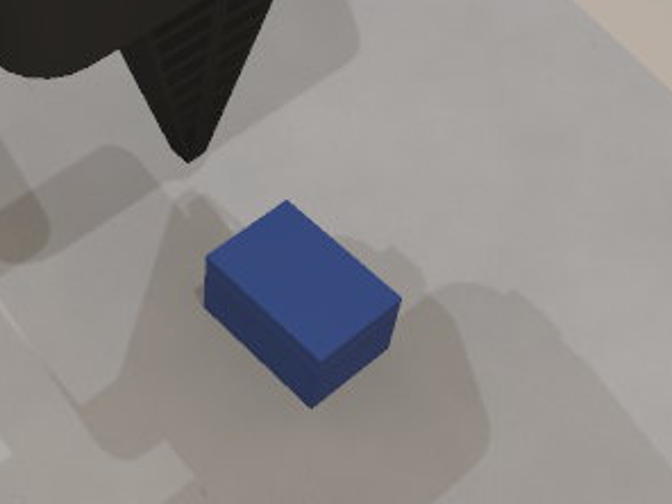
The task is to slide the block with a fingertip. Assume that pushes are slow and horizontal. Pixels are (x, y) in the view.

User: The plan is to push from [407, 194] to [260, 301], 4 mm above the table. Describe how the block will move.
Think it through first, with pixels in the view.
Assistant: In the view, it goes mostly left.
The center of mass is at [298, 302]. Projected to the push's height, it's at [296, 316].
The push's line passes above the center of mass.
Pushing left, above the center of mass, turns it counterclockwise.
Answer: It slides, and turns counterclockwise by about 40° (seen from above).
